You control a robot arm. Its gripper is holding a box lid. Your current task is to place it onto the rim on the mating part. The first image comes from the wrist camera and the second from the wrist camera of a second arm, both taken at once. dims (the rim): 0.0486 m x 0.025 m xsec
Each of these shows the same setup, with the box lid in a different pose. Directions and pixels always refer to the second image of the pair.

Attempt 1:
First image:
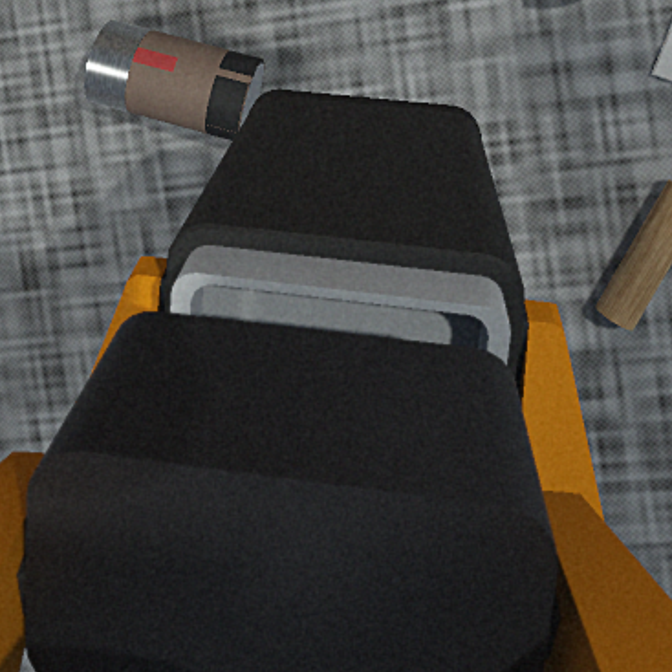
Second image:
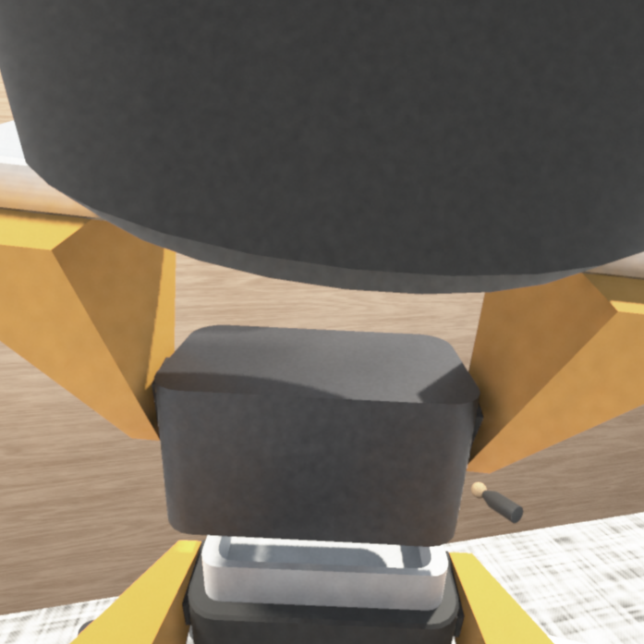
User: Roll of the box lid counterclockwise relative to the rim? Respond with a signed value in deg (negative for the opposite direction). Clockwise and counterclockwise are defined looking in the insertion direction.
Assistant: 0
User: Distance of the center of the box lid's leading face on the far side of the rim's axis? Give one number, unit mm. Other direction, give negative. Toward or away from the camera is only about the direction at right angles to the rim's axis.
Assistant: -2
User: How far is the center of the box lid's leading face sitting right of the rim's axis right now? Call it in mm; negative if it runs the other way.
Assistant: -3
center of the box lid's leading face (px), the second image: (314, 483)

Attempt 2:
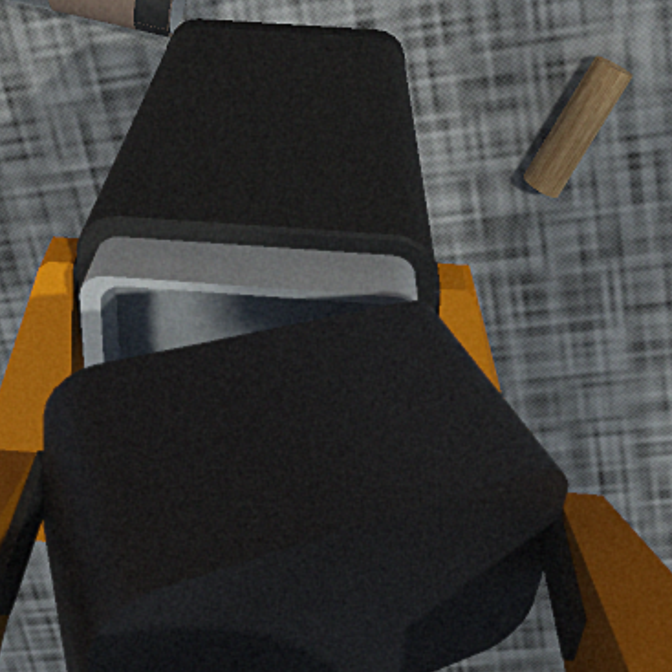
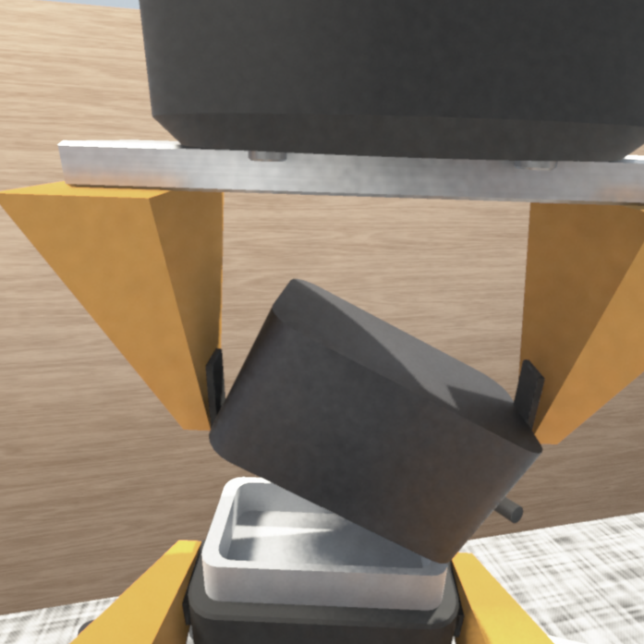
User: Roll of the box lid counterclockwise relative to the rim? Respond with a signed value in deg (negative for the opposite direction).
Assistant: -4
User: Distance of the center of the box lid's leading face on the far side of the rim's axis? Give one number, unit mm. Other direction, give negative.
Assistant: 2
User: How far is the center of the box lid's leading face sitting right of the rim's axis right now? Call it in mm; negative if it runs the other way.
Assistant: 2
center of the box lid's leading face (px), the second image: (336, 462)

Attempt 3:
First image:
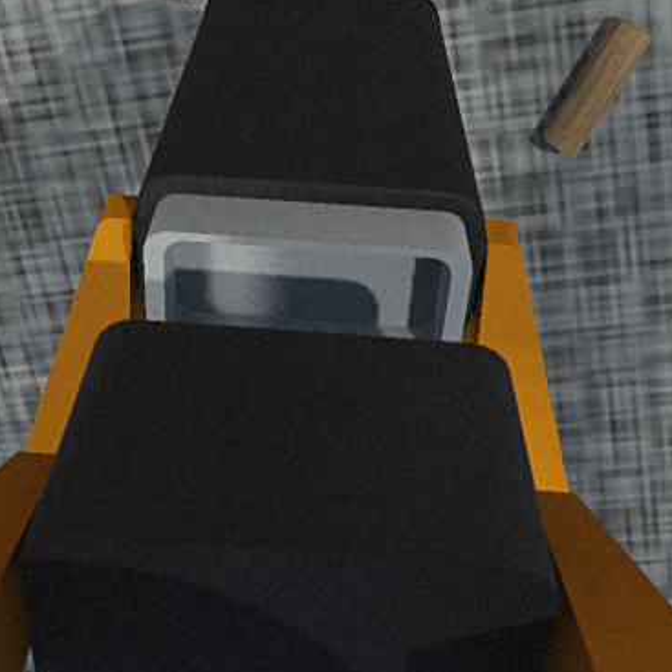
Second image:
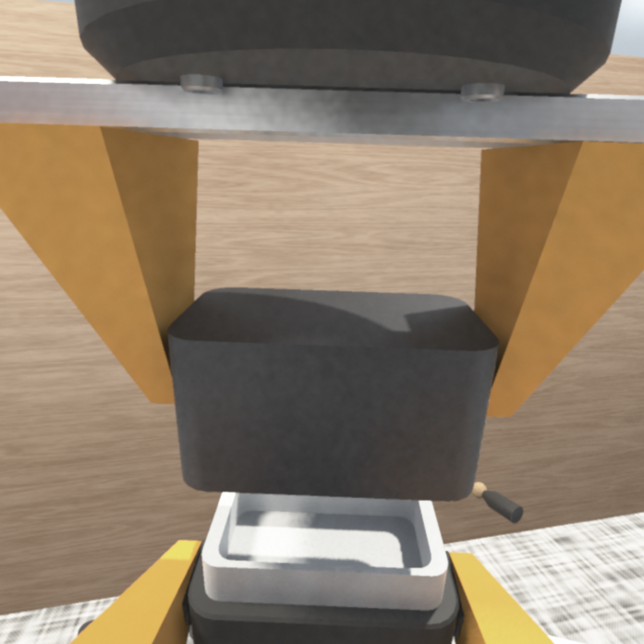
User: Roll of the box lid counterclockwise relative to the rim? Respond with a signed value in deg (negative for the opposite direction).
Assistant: 0
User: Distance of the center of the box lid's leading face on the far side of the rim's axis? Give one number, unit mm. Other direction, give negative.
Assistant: 0
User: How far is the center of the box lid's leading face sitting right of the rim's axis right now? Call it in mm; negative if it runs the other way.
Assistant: 0
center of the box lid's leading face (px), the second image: (328, 445)

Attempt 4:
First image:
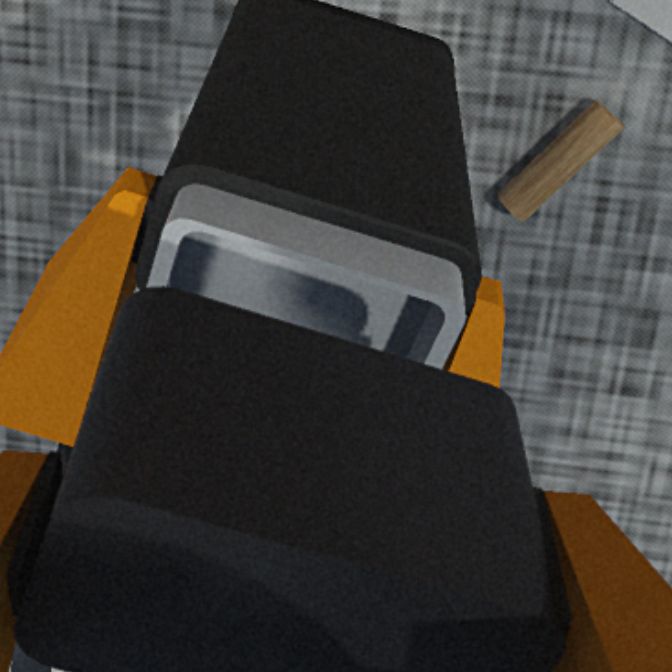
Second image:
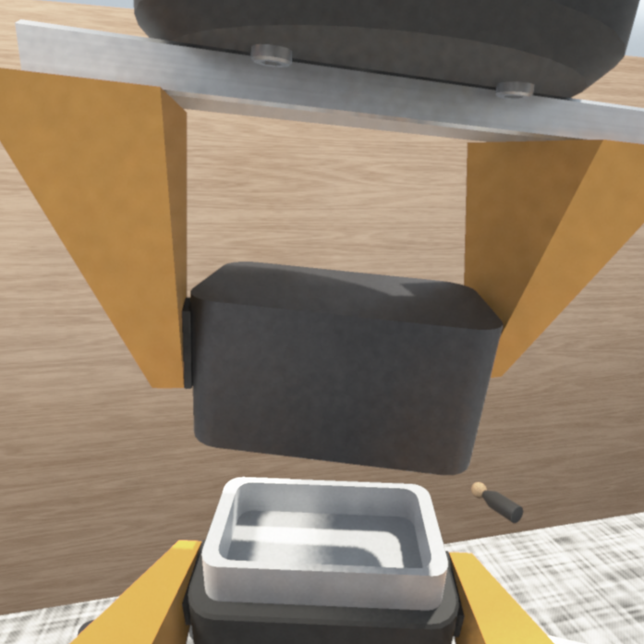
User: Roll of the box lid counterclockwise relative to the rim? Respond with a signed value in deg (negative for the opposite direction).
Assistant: -3
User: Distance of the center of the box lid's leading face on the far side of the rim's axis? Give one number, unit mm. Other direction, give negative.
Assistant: 5
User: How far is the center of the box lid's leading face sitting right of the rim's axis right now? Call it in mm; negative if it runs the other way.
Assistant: 1
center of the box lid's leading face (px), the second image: (333, 417)

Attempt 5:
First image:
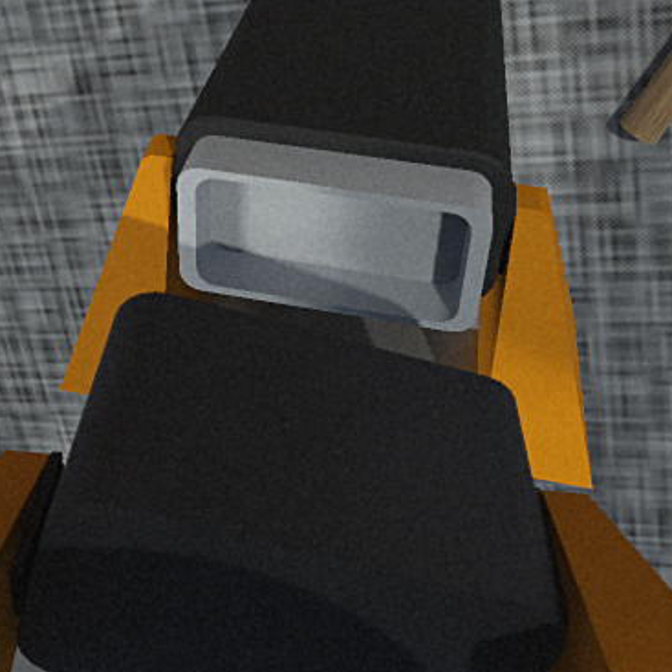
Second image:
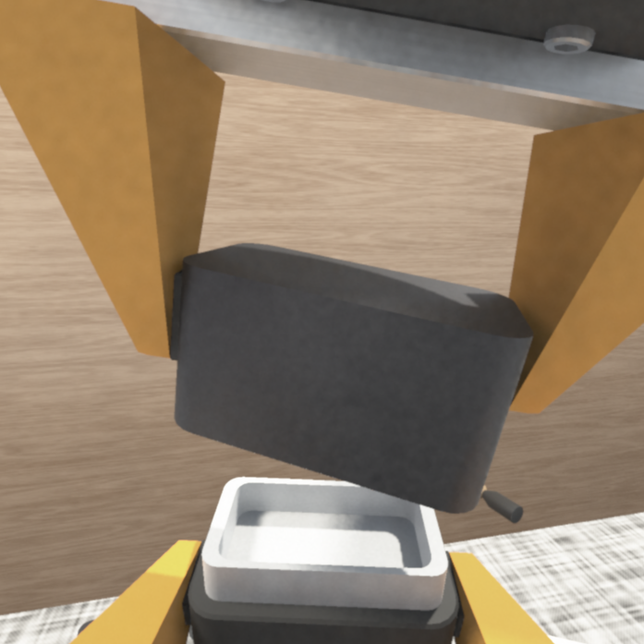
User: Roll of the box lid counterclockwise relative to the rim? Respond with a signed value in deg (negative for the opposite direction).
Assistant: -14
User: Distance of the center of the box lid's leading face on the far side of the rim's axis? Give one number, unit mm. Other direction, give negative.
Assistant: -4
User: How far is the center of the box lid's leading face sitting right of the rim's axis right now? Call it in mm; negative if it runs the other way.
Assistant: 0
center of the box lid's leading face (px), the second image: (331, 425)
